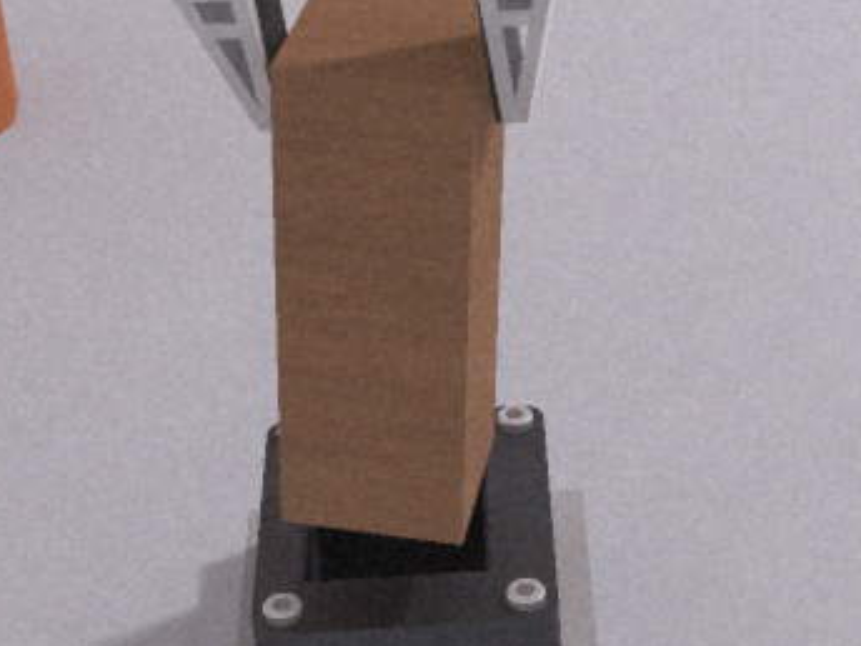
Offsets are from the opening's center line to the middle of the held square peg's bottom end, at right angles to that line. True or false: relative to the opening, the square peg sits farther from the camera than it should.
False

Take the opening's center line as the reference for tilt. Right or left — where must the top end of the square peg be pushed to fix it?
It must be pushed to the left.

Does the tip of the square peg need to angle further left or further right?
Further right

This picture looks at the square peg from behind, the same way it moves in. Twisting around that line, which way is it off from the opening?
Clockwise.

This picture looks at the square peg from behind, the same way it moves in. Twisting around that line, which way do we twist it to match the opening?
Counterclockwise.

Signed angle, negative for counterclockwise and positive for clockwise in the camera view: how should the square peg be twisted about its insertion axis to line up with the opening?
-12°
